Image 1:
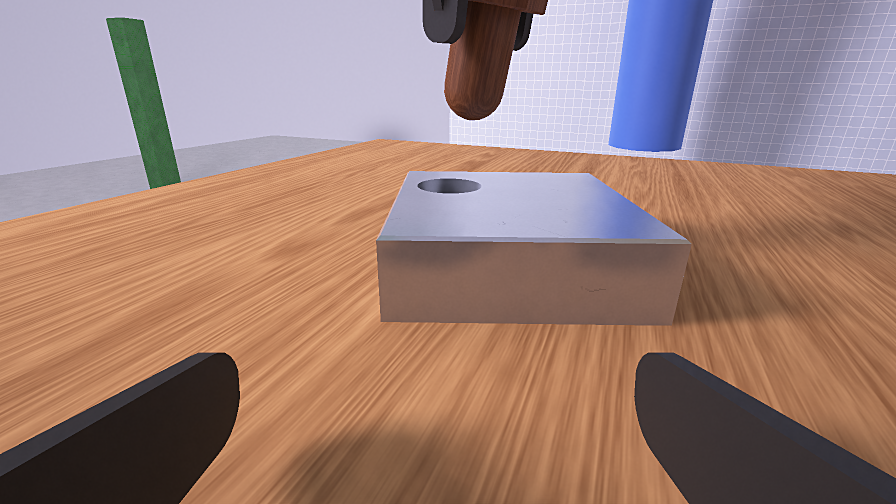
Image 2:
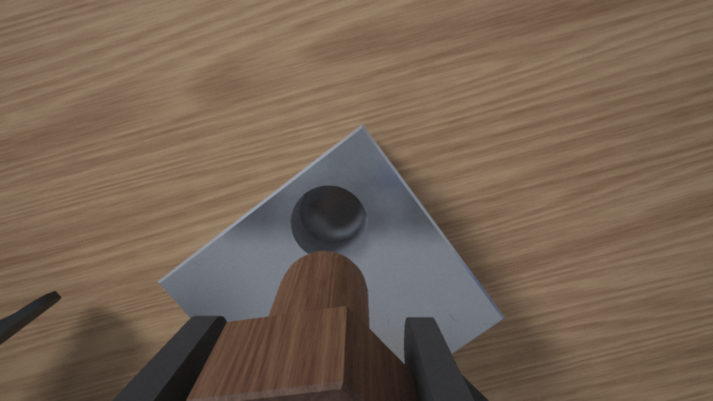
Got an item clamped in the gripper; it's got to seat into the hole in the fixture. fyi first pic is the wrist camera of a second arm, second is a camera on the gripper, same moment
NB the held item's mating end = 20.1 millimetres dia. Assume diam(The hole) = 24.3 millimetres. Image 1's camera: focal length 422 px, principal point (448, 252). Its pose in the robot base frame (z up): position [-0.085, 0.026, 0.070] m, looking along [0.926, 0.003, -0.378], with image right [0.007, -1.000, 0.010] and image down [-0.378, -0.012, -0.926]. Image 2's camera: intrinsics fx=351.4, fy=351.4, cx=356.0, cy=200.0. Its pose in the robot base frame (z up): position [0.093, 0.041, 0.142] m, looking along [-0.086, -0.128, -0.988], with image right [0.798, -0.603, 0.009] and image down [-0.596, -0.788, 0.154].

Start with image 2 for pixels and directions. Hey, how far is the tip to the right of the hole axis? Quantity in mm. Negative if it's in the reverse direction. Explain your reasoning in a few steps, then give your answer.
Tip at (327, 272), hole at (329, 223)
Gap along the axis ≈ 24.4 mm
Pushed straight in, it lands at (332, 245)
Its miss has a component of 3.6 px to the right
Scale that way ≈ 3.14 px/mm
Offset = 3.6 / 3.14 = 1.1 mm
Final answer: 1.1

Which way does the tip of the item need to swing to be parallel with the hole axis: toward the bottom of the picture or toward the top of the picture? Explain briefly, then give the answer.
Tip at (327, 272)
30 mm back along its center line: (312, 366)
If it were straight, that would be at (314, 335)
The difference has a component of 32.9 px toward the bottom of the picture
At about 5.44 px/mm, that's 32.9 / 5.44 = 6.0 mm
Its rear end leans asin(6.0 / 30) = 12° that way, so its tip points toward the top of the picture
Final answer: down

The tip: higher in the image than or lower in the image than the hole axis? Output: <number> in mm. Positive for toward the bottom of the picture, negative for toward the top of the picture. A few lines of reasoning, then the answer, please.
Tip at (327, 272), hole at (329, 223)
Gap along the axis ≈ 24.4 mm
Pushed straight in, it lands at (332, 245)
Its miss has a component of 21.5 px toward the bottom of the picture
Scale that way ≈ 3.05 px/mm
Offset = 21.5 / 3.05 = 7.0 mm
Final answer: 7.0
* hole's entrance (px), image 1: (449, 185)
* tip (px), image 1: (468, 118)
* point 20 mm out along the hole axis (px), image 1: (450, 130)
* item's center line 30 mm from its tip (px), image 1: (486, 22)
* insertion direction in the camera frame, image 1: [-0.01, 0.93, 0.38]
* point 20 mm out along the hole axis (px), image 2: (323, 240)
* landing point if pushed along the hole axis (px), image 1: (466, 187)

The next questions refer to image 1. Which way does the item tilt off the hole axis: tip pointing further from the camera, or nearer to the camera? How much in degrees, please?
further, 8 deg

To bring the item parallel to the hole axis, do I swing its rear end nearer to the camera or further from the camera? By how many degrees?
further, 8 deg

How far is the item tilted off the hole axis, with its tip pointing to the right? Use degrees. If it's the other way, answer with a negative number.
-9

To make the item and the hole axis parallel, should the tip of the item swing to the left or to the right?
right

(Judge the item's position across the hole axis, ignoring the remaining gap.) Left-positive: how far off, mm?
-6.4 mm

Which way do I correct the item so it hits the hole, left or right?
left

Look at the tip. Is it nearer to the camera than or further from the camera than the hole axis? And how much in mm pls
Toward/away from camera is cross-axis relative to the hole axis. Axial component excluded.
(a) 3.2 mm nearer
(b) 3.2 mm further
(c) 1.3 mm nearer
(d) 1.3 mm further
a

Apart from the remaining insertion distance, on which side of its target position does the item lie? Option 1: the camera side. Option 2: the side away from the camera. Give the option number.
1
